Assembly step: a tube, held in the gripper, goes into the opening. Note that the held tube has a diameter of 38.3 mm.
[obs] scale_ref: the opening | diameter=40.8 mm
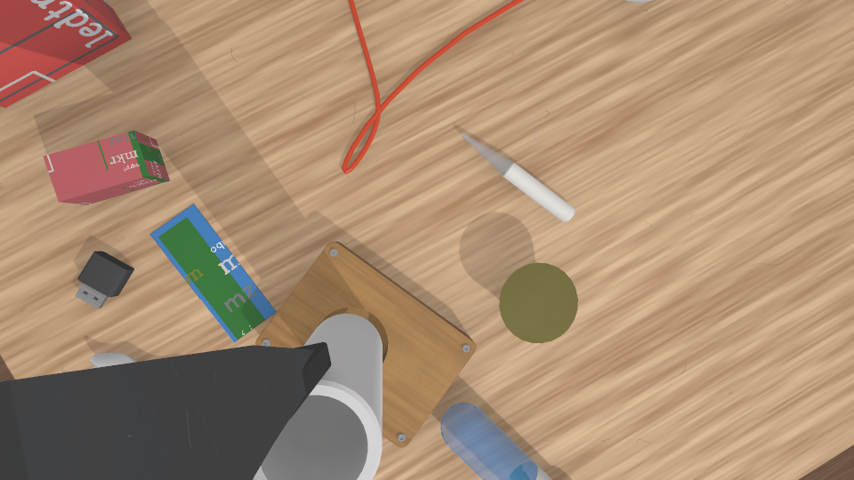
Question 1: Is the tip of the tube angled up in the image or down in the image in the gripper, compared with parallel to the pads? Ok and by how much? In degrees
up, 1.5°

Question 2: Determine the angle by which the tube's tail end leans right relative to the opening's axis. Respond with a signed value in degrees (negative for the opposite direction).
0.0
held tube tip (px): (345, 349)
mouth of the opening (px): (350, 344)
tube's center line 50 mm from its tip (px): (336, 377)
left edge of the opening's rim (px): (312, 345)
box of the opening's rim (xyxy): [312, 307, 388, 382]
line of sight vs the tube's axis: 13.8°
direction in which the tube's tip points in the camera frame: [-0.09, -0.01, 1.00]

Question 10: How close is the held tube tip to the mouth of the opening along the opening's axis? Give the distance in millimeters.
Unclear when looking along the axis: probably 0 to 16 mm. A side view would help.
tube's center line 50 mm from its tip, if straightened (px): (336, 377)
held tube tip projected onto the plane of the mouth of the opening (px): (347, 345)
